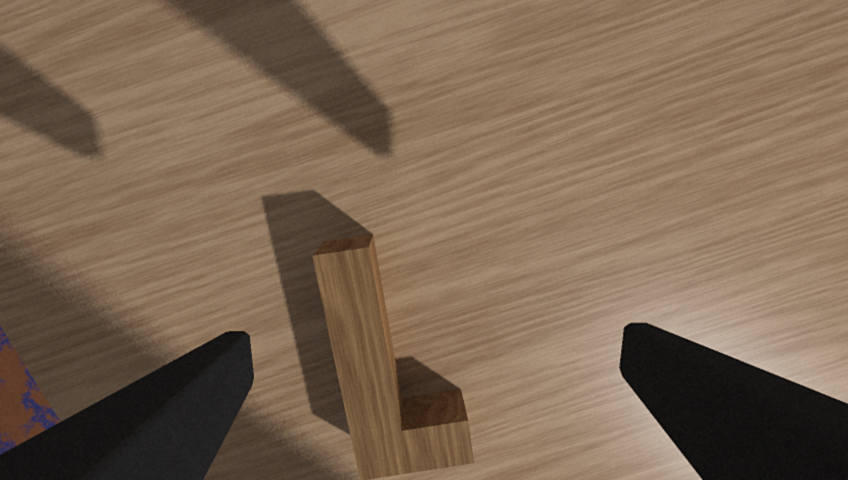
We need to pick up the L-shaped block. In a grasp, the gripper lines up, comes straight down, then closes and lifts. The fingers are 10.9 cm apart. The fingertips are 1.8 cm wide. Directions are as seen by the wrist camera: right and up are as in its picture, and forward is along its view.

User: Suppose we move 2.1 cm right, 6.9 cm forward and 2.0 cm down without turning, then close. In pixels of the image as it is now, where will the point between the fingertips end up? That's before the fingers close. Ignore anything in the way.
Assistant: (481, 355)

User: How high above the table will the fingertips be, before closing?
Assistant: 1.1 cm

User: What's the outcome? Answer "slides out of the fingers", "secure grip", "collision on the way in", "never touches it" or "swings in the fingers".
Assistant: collision on the way in

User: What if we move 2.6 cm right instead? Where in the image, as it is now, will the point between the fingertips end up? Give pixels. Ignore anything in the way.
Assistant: (527, 352)

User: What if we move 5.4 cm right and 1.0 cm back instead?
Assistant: (641, 361)

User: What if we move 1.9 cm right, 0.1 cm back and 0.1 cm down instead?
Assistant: (506, 354)

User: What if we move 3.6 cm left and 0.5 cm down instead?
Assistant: (318, 370)
